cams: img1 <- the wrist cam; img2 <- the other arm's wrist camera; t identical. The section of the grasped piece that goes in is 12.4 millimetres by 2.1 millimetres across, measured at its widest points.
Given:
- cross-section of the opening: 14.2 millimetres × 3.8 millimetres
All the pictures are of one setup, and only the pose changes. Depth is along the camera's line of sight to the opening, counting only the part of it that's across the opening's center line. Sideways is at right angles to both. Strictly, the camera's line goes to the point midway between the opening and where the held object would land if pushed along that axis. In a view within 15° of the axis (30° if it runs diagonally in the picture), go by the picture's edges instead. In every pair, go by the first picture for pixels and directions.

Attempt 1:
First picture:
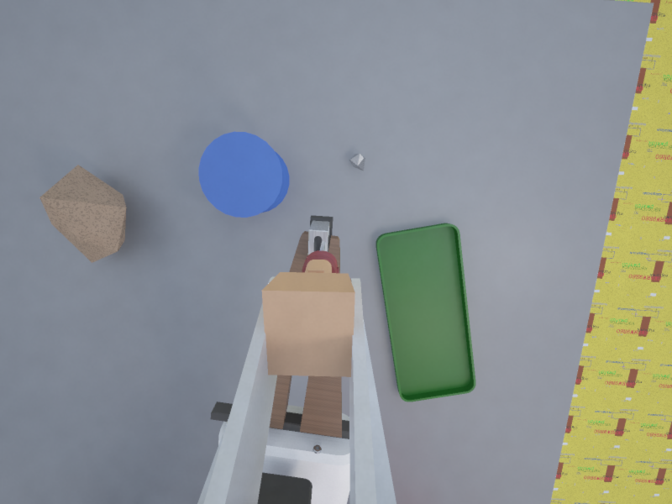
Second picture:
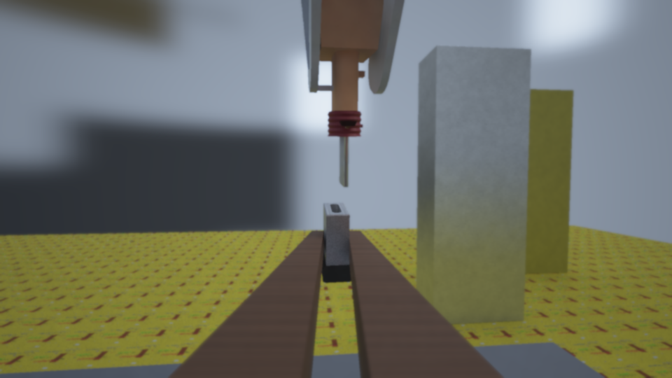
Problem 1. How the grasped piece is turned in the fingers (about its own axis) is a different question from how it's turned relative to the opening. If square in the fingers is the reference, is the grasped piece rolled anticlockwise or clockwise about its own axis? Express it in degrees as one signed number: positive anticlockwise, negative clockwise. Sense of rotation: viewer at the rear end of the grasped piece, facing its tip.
0

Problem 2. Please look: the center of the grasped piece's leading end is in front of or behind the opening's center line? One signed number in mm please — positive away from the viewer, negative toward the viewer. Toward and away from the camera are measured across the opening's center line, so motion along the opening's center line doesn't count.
-2.0

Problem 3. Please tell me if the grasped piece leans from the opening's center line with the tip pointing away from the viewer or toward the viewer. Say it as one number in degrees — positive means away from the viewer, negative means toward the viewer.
0

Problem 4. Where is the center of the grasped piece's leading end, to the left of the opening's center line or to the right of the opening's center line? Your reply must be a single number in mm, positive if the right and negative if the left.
+3.2

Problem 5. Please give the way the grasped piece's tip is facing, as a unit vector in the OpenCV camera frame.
[0.02, -0.31, 0.95]

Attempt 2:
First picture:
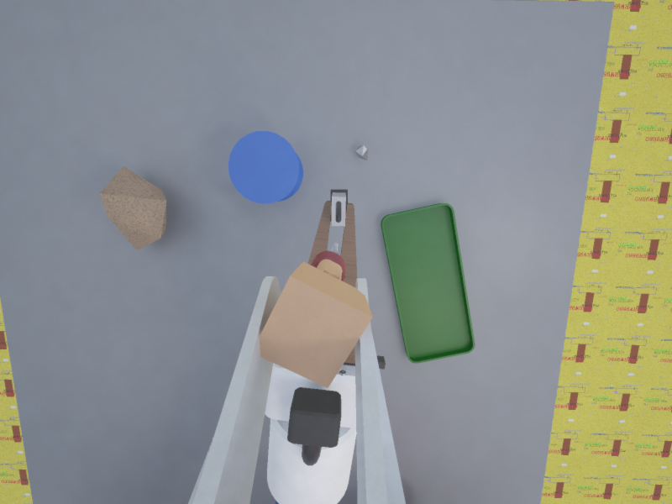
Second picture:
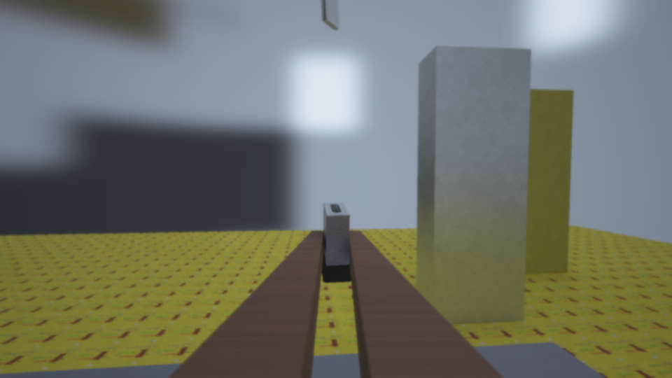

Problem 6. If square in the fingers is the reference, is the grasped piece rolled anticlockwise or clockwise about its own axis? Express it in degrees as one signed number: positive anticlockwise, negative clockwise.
-26

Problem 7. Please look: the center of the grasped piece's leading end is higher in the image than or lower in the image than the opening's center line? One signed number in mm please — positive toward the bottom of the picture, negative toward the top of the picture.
+6.5

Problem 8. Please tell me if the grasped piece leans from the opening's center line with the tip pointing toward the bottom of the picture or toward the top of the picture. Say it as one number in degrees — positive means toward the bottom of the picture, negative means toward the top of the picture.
0

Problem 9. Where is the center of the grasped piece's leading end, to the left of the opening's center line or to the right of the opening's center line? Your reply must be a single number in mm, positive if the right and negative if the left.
-2.5

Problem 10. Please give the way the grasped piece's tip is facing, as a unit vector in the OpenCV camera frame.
[0.07, -0.31, 0.95]

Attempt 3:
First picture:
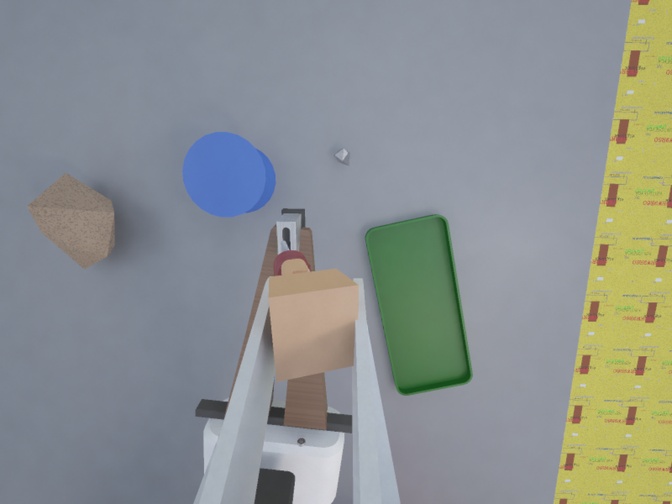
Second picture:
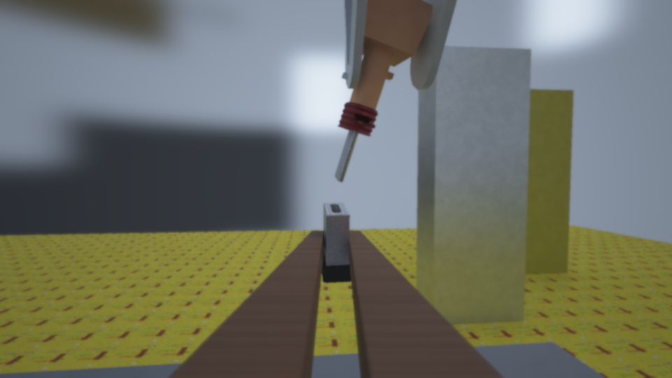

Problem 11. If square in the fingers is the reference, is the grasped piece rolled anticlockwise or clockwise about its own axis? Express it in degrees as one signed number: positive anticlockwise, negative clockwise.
+2

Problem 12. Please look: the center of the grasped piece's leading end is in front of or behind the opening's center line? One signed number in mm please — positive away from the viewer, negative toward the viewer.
+1.1

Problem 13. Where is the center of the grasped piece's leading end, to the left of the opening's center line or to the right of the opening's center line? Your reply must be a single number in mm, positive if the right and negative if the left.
+1.8

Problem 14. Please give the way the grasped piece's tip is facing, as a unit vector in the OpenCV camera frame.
[-0.28, -0.31, 0.91]

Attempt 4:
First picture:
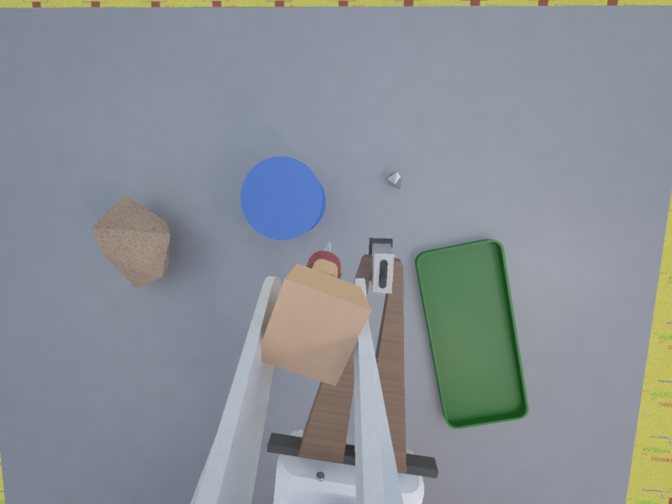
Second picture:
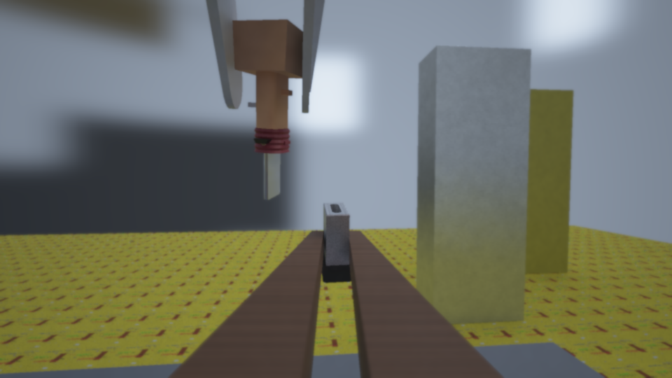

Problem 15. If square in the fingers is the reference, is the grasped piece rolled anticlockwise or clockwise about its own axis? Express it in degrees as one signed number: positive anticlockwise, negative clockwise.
-20

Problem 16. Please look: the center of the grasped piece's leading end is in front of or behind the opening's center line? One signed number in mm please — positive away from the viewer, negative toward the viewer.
-9.5

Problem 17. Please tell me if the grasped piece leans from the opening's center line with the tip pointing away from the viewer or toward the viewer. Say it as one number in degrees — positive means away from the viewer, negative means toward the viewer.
-3

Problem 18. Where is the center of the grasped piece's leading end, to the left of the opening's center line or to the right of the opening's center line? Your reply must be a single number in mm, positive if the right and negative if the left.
-26.8

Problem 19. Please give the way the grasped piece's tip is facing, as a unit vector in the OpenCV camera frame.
[0.02, -0.31, 0.95]

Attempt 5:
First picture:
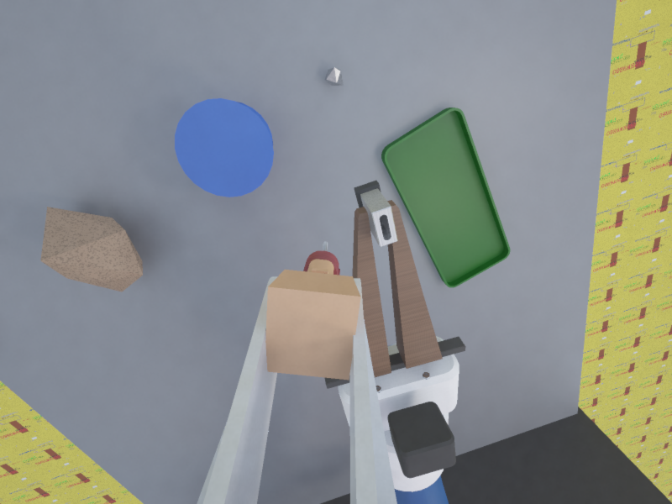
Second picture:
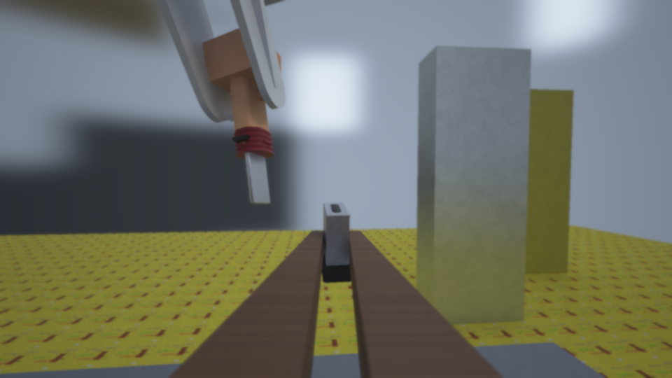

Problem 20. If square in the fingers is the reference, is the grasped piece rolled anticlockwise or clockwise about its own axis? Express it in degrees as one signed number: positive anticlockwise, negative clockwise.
-5

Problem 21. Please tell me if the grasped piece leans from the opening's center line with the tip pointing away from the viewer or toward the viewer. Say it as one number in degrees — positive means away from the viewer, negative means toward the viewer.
+19

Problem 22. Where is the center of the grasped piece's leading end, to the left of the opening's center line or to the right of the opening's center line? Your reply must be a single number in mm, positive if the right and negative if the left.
-30.0

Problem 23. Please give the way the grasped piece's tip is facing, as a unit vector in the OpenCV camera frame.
[0.02, -0.31, 0.95]
